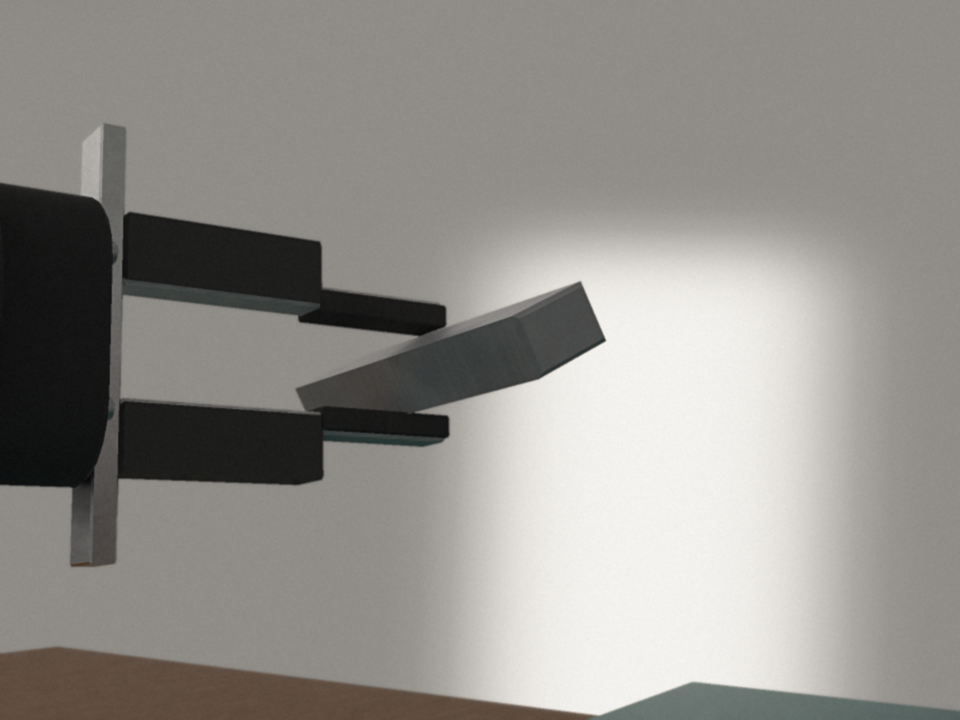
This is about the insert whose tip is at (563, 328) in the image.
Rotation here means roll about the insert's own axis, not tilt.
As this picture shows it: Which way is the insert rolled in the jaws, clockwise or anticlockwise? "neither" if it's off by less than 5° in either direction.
anticlockwise

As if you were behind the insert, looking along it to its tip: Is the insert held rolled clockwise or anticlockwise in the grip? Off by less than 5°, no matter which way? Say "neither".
clockwise

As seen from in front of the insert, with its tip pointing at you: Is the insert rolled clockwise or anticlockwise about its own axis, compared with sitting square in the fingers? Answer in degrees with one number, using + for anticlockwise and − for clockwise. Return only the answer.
+27.5
